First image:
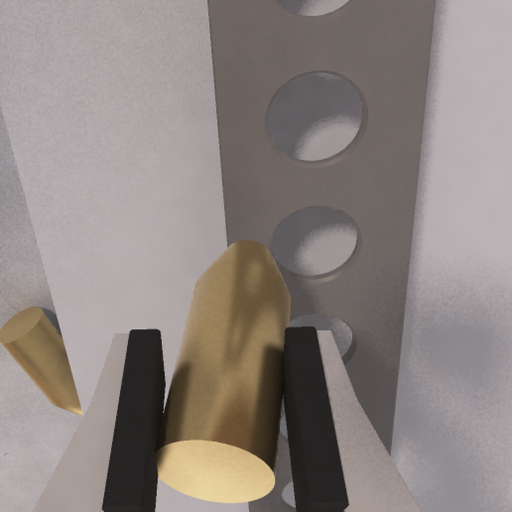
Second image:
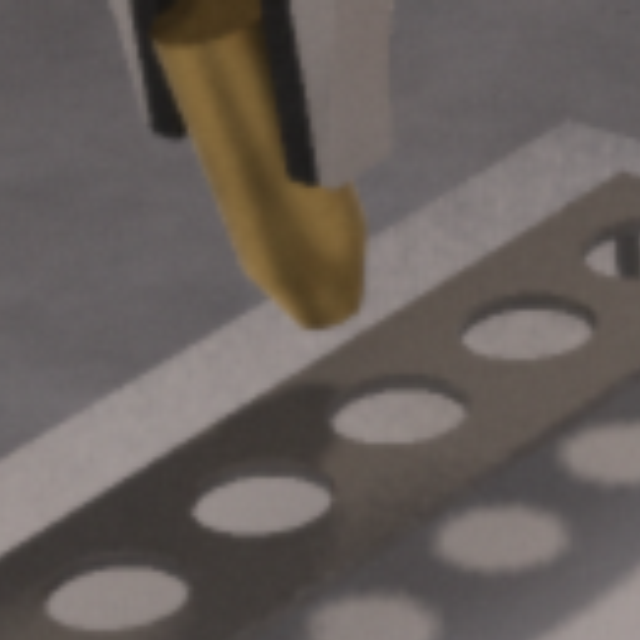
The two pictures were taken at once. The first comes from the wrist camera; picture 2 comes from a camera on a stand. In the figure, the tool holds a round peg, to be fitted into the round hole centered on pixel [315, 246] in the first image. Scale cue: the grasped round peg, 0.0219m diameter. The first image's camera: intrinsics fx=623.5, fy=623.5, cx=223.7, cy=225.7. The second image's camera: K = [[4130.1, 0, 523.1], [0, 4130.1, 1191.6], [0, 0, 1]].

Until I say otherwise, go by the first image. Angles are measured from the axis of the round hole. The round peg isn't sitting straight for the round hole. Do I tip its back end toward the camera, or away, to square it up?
Toward
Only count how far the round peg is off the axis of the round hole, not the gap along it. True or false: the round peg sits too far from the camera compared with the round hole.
False
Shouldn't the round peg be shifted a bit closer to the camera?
No
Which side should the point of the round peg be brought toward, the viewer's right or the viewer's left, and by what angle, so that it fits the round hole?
The viewer's left, 11°
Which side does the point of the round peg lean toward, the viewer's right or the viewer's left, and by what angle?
The viewer's right, 11°
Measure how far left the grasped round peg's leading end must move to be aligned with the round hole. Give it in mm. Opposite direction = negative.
-16.7
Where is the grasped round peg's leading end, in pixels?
x=249, y=257
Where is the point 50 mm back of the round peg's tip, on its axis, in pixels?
x=216, y=450
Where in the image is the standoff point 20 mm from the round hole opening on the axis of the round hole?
x=328, y=293
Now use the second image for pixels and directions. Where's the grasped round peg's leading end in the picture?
x=329, y=311
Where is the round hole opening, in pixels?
x=397, y=408
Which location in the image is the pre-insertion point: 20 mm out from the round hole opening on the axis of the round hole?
x=388, y=295
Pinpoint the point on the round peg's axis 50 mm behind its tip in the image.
x=225, y=36
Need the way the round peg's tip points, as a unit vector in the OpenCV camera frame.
[0.30, 0.73, 0.62]
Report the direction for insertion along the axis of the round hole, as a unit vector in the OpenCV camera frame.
[0.05, 0.78, 0.62]
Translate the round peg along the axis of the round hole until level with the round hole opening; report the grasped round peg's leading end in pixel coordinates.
x=335, y=369
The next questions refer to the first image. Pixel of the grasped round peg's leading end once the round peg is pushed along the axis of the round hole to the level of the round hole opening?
x=246, y=234
